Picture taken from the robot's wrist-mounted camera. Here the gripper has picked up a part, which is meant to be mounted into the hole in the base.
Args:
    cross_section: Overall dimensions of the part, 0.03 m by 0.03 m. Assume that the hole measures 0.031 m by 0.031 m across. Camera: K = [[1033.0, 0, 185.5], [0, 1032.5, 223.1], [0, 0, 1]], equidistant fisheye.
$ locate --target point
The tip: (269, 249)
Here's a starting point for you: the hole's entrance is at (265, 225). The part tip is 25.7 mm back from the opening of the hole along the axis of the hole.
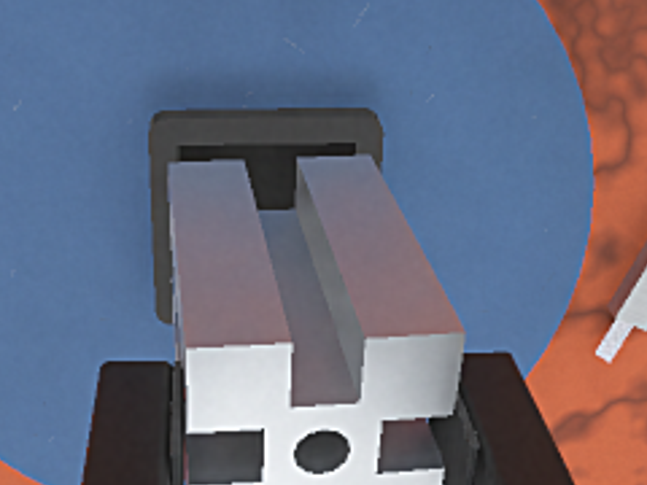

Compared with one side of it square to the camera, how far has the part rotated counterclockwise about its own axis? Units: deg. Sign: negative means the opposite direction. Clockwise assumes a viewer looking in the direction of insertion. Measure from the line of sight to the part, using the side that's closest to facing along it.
-14.0
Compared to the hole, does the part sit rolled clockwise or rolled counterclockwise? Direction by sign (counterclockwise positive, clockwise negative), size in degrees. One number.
0.0
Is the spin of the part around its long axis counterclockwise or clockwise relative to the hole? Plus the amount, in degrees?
0.0°
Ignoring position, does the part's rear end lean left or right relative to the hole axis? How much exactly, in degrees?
Right, 3.5°
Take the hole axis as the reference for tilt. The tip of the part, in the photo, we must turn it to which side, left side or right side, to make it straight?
right
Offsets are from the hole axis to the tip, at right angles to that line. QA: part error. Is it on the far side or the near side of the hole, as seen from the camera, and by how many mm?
Near side, 8.2 mm
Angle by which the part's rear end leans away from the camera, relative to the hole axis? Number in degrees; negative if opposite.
1.7
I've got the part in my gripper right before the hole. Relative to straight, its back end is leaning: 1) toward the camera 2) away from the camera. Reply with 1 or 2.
2
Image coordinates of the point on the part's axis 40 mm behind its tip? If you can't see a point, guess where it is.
(309, 405)
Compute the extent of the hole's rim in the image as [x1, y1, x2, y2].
[176, 143, 355, 302]
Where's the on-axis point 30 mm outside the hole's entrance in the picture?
(277, 309)
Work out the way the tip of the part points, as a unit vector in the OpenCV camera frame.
[-0.05, -0.44, 0.89]
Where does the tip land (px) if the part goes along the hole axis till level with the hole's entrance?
(260, 183)
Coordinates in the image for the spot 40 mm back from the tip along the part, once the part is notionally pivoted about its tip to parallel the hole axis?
(288, 399)
